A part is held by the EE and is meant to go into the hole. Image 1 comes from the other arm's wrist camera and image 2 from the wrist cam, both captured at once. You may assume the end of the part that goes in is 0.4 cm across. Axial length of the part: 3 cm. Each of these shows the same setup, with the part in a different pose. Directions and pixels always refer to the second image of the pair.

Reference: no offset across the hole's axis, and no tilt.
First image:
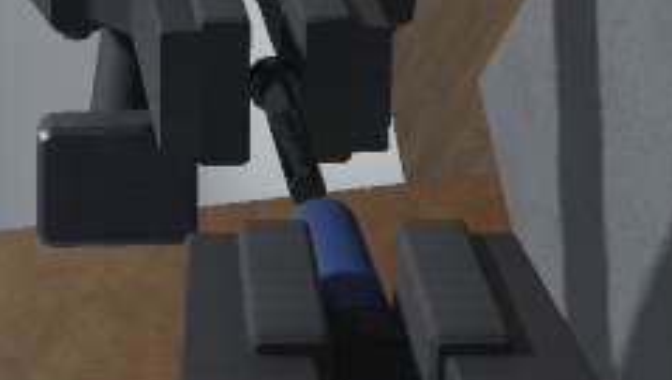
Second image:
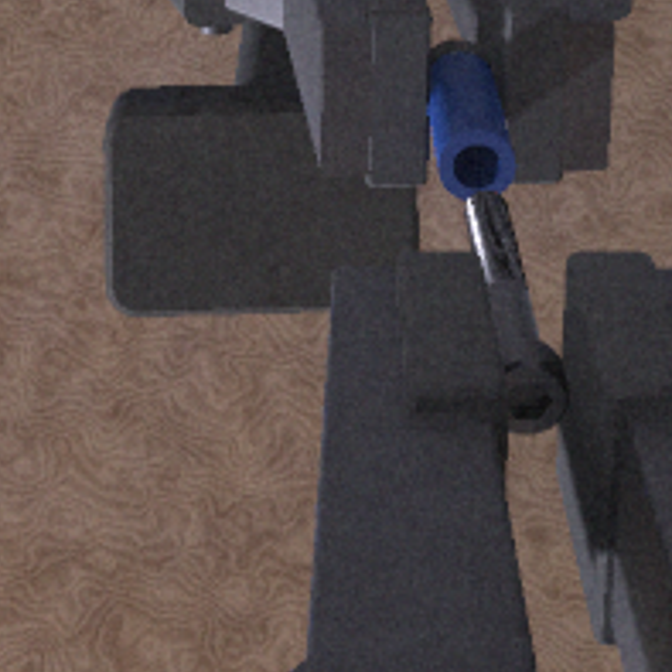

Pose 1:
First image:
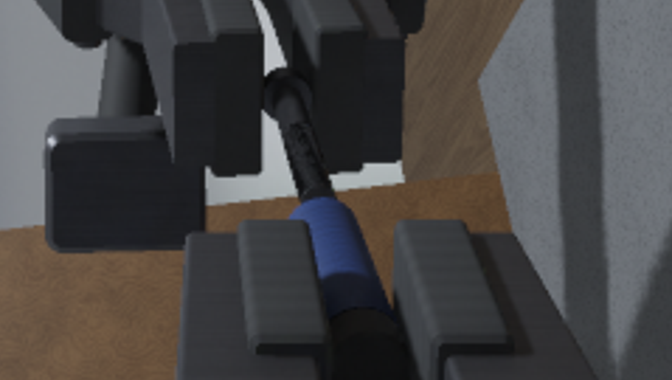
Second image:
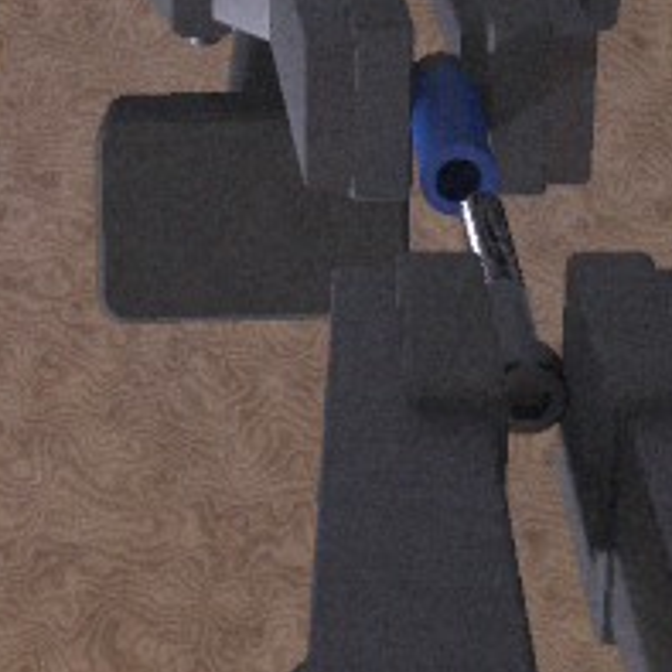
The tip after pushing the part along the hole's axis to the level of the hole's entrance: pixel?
[472, 165]
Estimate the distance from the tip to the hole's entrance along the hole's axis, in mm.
9.2 mm

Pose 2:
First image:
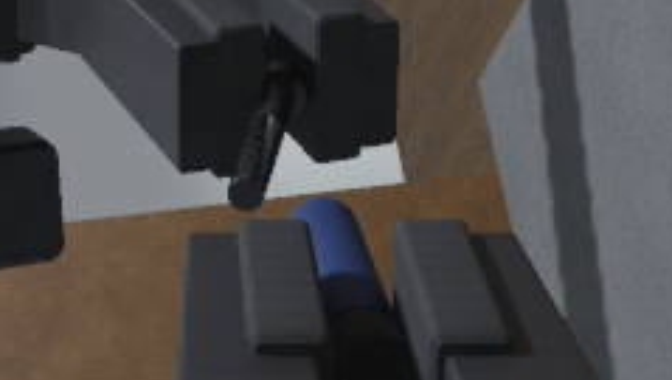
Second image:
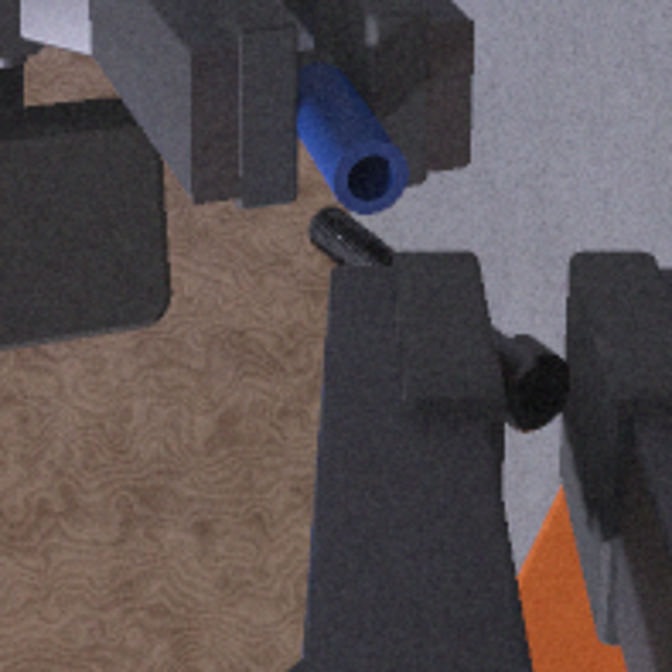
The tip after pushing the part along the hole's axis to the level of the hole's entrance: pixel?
[301, 183]
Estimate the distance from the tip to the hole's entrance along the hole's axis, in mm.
8.8 mm
